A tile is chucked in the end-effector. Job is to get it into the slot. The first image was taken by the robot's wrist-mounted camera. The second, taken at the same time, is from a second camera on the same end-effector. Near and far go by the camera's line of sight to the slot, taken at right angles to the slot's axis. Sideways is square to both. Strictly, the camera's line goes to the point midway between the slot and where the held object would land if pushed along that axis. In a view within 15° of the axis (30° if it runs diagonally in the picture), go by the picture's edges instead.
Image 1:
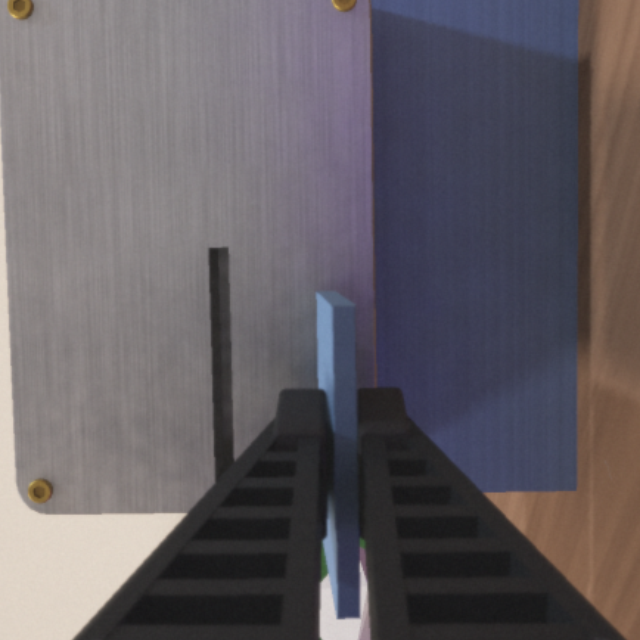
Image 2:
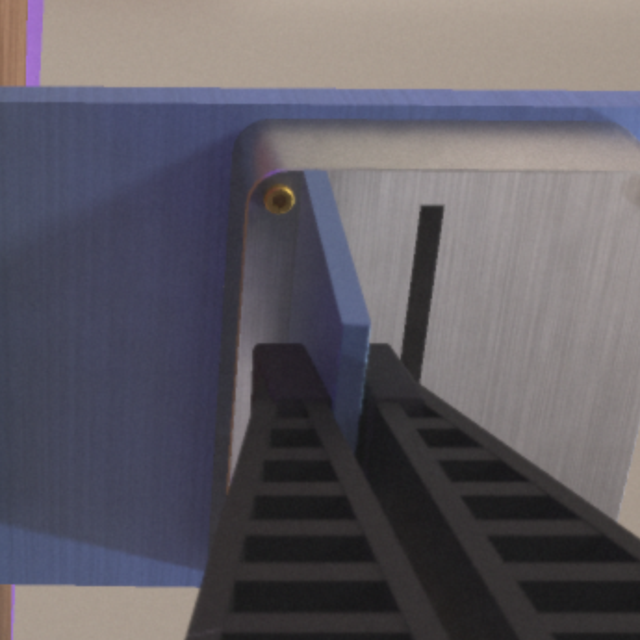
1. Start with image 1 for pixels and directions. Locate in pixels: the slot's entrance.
(221, 366)

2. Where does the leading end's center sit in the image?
(328, 411)

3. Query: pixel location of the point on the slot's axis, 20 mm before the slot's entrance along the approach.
(211, 380)

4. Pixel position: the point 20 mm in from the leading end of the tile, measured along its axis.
(334, 429)

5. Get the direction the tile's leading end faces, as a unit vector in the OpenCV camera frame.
[-0.03, -0.06, 1.00]

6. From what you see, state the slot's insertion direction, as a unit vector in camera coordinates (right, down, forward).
[0.02, -0.08, 1.00]

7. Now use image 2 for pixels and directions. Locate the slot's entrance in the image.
(415, 328)

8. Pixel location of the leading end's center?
(302, 297)

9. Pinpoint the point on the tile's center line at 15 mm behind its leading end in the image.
(312, 343)

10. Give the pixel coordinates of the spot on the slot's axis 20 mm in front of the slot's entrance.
(444, 389)

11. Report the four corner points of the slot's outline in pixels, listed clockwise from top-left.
(420, 204), (444, 205), (411, 441), (389, 440)

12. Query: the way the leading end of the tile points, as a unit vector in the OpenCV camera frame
[0.07, -0.43, 0.90]

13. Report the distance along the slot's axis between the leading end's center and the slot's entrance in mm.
5.0 mm

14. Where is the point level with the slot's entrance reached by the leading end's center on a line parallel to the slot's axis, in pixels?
(298, 283)

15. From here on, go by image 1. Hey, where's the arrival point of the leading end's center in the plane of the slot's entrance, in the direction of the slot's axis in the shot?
(327, 407)

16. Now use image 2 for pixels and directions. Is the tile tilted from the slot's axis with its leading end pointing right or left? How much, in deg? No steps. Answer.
3° right

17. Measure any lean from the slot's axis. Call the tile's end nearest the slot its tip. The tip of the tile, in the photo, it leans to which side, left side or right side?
right

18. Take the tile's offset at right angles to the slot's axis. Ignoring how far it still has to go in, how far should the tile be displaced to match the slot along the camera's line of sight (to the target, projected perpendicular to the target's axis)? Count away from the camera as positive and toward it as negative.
+17.0 mm

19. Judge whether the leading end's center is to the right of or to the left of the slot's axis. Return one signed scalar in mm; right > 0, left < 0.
-16.5

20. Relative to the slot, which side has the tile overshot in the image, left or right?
Left
